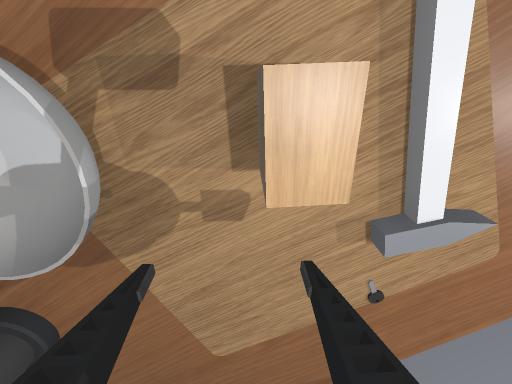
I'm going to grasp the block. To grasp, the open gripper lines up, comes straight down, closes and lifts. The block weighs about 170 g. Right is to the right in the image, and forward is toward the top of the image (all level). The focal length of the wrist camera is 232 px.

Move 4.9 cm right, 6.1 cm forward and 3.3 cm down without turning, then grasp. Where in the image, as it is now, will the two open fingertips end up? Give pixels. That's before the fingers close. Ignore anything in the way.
(242, 141) and (379, 142)

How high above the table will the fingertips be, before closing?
6.5 cm

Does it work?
Yes
